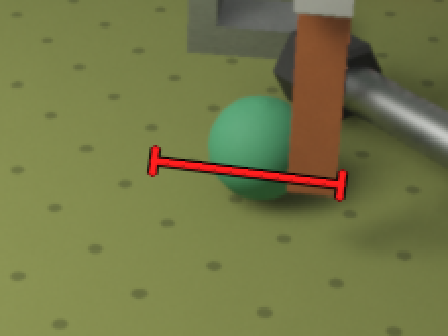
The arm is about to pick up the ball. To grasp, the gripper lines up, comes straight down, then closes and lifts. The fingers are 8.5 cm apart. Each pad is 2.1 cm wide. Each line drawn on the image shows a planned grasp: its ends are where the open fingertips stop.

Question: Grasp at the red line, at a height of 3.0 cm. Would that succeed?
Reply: No.
